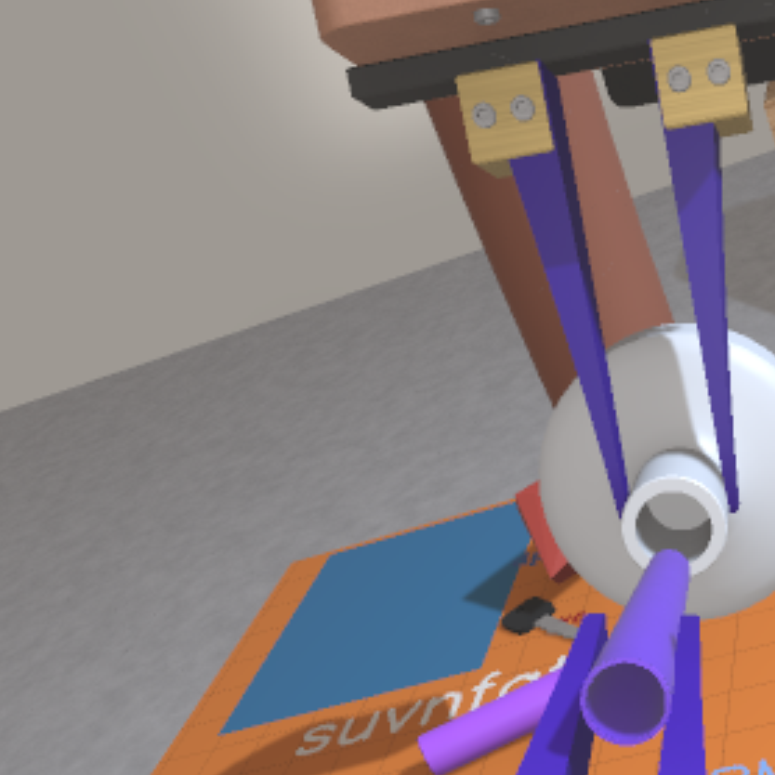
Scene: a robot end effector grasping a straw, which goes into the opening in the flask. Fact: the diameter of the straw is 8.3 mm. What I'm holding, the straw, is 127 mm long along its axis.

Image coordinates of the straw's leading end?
(669, 571)

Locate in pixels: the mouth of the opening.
(673, 529)

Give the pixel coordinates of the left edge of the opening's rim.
(636, 520)

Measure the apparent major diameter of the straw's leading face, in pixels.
43 px

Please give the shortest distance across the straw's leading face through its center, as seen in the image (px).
43 px

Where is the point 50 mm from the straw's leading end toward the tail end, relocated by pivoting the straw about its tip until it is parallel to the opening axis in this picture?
(649, 662)

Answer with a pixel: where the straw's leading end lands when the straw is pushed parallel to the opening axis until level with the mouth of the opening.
(675, 542)

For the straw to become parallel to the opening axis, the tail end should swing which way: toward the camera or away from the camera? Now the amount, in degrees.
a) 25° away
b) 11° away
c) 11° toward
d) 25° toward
b

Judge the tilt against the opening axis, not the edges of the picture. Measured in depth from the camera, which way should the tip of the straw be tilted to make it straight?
Toward the camera

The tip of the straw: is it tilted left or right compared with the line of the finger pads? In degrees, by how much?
left, 3°

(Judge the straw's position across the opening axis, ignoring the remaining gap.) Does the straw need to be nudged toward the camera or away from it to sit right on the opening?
Toward it

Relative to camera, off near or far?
Far
